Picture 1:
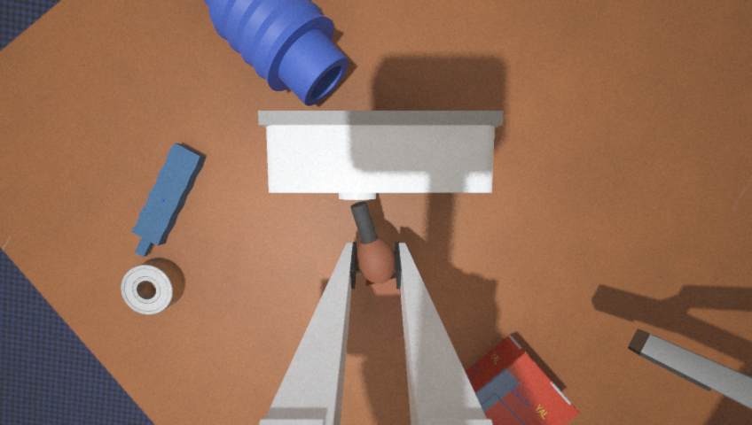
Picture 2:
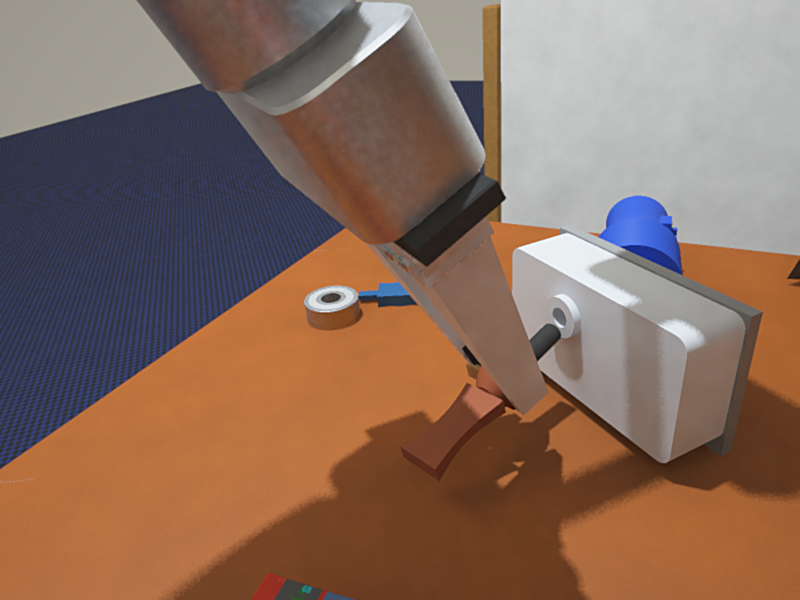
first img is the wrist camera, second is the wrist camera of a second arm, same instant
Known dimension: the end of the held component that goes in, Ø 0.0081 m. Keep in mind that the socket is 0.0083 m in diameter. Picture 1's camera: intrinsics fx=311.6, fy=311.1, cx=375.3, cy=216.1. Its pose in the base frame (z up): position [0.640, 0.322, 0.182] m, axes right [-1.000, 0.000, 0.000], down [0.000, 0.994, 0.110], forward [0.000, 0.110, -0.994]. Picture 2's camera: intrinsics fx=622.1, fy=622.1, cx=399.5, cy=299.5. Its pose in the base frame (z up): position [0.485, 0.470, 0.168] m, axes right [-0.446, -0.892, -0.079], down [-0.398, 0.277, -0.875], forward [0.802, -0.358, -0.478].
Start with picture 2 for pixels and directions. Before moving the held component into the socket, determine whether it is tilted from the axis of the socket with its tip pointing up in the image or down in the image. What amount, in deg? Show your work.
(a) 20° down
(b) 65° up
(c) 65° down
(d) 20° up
Tip at (553, 331)
50 mm back along its center line: (470, 412)
If it were straight, that would be at (442, 371)
The difference has a component of 47.1 px down in the image
At about 2.81 px/mm, that's 47.1 / 2.81 = 16.8 mm
Its tail end leans asin(16.8 / 50) = 20° that way, so its tip points up in the image
Answer: d

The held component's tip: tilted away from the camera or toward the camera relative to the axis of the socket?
Away

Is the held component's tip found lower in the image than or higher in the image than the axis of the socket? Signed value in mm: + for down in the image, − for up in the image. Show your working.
Tip at (553, 331), socket at (559, 317)
Gap along the axis ≈ 2.9 mm
Pushed straight in, it lands at (558, 329)
Its miss has a component of 10.8 px down in the image
Scale that way ≈ 2.57 px/mm
Offset = 10.8 / 2.57 = 4.2 mm
Answer: +4.2

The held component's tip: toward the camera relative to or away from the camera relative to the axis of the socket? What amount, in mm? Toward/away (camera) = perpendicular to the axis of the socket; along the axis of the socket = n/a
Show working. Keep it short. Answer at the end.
Picture 2: tip at (553, 331), socket at (559, 317)
Picture 1: tip at (358, 204), socket at (357, 198)
Let g be the gap along the axis, d the offset away from picture 2's camera, and s the offset downward in picture 2
s ≈ 4.2 mm
In picture 2 it looks 4.2 mm out along the axis: 0.83 g + 0.56 d - 0.01 s = 4.2
In picture 1 it looks 0.4 mm across the axis (right is positive): -0.75 d + 0.66 s = 0.4
Solving: g = 3.0 mm, d = 3.2 mm
Answer: Away, 3.2 mm
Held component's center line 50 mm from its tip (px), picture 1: (386, 292)
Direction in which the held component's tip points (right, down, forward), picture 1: [-0.28, -0.91, -0.31]
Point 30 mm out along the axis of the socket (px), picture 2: (495, 340)
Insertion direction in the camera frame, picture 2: [0.89, -0.28, 0.36]
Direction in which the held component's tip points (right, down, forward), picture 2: [0.70, -0.55, 0.46]
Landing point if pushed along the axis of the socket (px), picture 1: (358, 198)
